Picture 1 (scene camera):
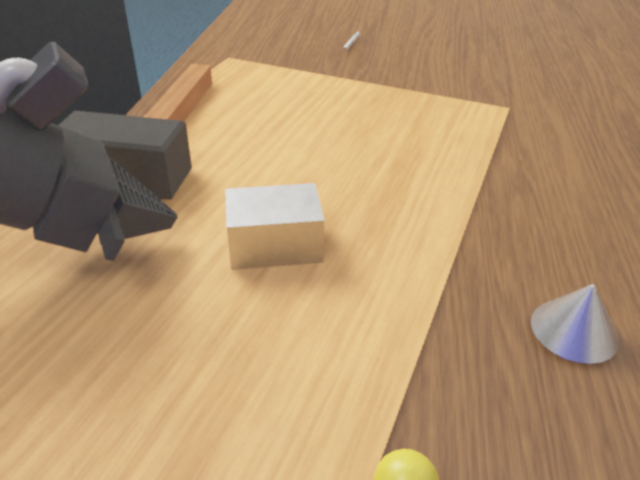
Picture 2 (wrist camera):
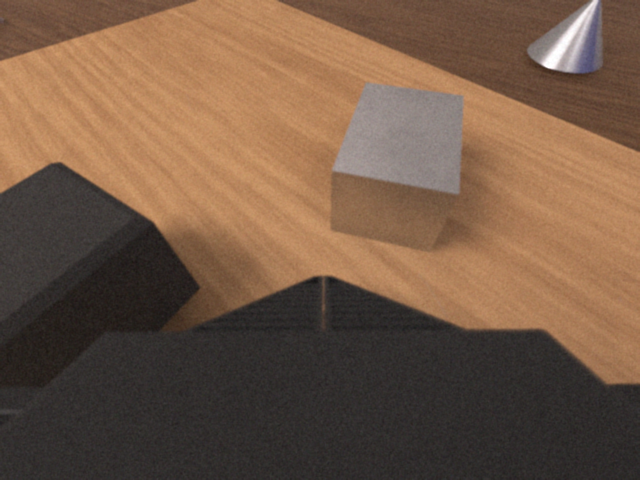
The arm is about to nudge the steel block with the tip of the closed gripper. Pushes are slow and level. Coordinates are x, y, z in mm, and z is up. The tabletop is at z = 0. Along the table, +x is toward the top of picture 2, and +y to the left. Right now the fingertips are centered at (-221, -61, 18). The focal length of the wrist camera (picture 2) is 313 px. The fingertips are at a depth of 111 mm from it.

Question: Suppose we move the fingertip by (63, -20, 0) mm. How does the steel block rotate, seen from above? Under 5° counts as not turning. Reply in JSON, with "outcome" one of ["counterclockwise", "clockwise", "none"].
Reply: {"outcome": "clockwise"}

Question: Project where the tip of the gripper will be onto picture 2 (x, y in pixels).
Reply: (364, 167)
